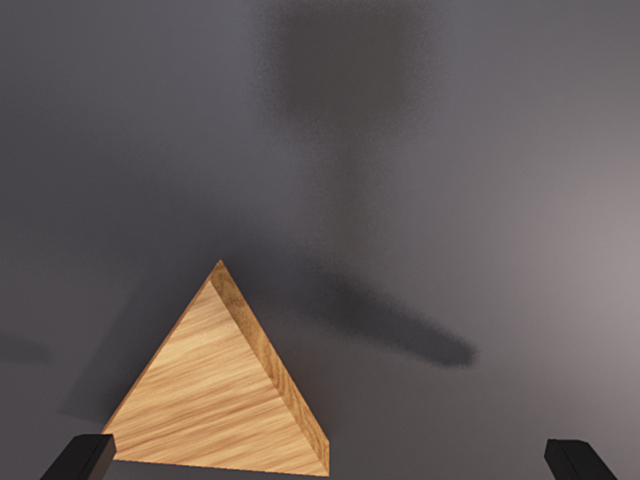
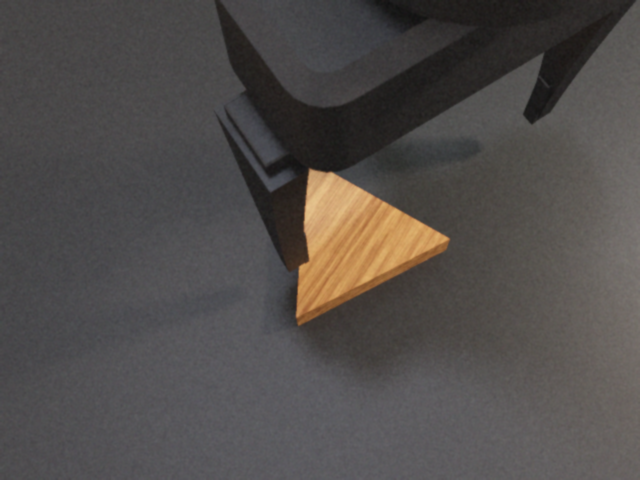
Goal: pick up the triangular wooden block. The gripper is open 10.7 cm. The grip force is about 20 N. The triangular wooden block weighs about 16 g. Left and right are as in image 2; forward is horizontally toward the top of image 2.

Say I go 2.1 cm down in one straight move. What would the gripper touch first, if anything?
The triangular wooden block
